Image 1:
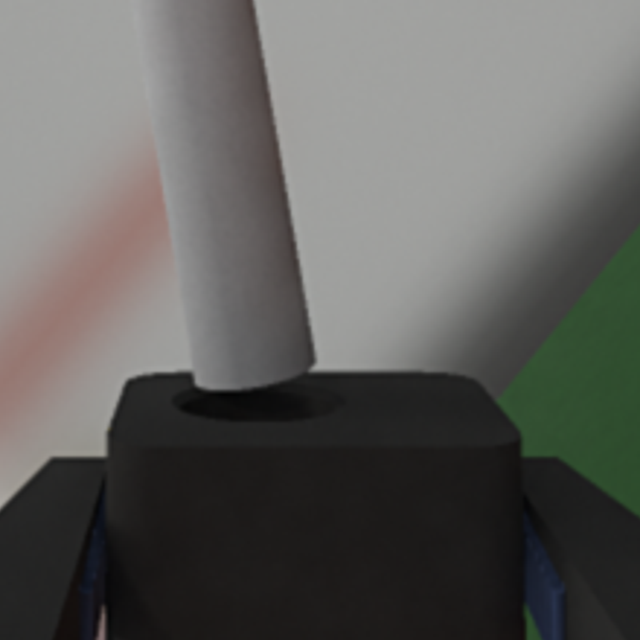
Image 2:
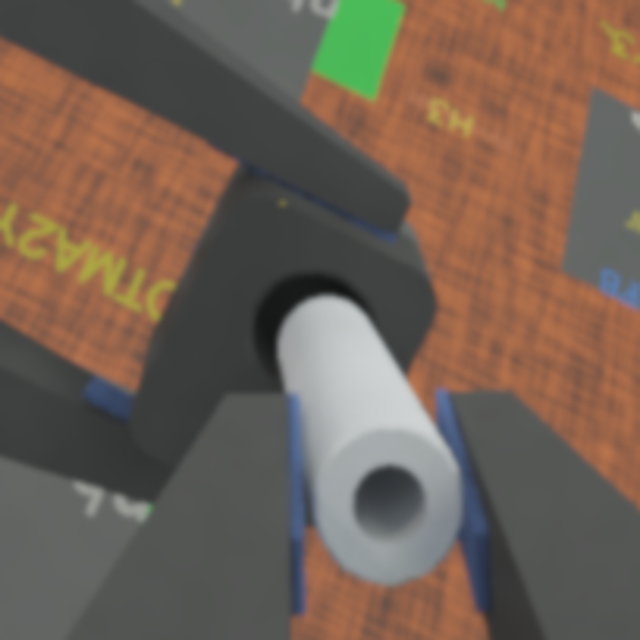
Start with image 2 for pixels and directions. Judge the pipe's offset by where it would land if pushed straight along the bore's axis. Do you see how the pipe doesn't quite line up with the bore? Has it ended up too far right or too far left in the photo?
It's ended up too far right.
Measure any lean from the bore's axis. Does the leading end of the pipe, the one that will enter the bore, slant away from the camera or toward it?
away
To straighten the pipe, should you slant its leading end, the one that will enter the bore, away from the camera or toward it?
toward
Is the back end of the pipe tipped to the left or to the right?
right
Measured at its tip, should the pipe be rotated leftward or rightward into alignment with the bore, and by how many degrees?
Rightward, 3.1°
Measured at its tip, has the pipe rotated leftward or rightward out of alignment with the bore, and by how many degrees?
Leftward, 3.1°
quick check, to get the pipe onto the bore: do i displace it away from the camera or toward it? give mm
toward the camera, 0.9 mm
